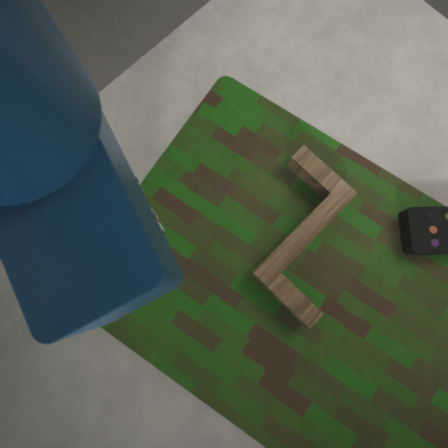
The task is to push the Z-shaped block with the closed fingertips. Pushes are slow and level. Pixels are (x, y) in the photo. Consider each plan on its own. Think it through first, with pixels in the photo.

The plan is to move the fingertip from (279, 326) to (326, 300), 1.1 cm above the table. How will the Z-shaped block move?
Center of mass: (303, 233)
Looking along the push, its line passes 6.2 cm right of the center of mass.
Pushing on the right turns it counterclockwise.
Answer: It slides, and turns counterclockwise by about 20° (seen from above).

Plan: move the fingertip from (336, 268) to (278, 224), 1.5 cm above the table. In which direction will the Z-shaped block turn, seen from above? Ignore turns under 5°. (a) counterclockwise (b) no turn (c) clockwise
Center of mass: (303, 233)
Looking along the push, its line passes 0.8 cm left of the center of mass.
Pushing on the left turns it clockwise.
Answer: c

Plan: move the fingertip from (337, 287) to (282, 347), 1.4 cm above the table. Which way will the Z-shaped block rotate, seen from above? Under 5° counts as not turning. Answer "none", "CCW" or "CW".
Center of mass: (303, 233)
Looking along the push, its line passes 5.4 cm left of the center of mass.
Pushing on the left turns it clockwise.
Answer: CW

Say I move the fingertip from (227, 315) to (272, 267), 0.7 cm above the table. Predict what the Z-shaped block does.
Center of mass: (303, 233)
Looking along the push, its line passes 0.1 cm right of the center of mass.
That leaves almost no lever to turn it.
Answer: It slides along with almost no turn.

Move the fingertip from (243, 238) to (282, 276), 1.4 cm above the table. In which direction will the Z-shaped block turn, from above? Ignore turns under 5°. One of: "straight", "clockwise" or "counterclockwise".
Center of mass: (303, 233)
Looking along the push, its line passes 4.3 cm right of the center of mass.
Pushing on the right turns it counterclockwise.
Answer: counterclockwise
